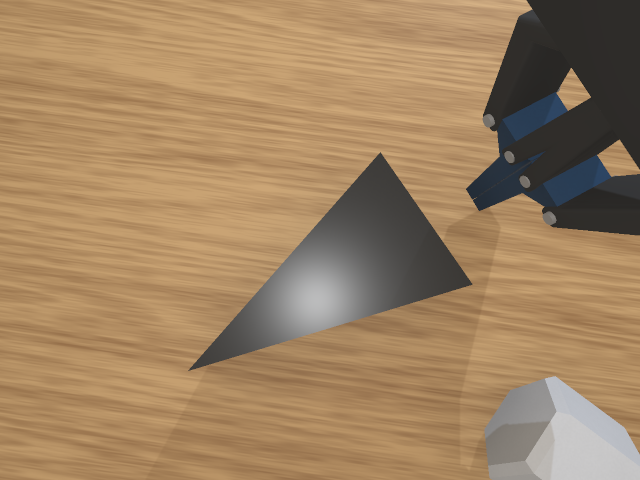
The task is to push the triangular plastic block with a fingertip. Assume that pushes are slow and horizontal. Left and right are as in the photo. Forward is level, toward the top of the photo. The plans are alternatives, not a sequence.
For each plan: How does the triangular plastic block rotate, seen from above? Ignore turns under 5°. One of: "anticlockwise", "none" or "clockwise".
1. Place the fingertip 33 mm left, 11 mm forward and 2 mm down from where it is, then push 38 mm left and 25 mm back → anticlockwise
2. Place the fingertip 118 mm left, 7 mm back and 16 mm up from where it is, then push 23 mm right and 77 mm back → anticlockwise
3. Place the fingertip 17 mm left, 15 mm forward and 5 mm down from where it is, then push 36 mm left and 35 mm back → none
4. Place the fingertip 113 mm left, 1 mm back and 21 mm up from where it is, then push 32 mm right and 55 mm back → anticlockwise
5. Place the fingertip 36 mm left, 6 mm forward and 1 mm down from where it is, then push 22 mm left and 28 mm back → none
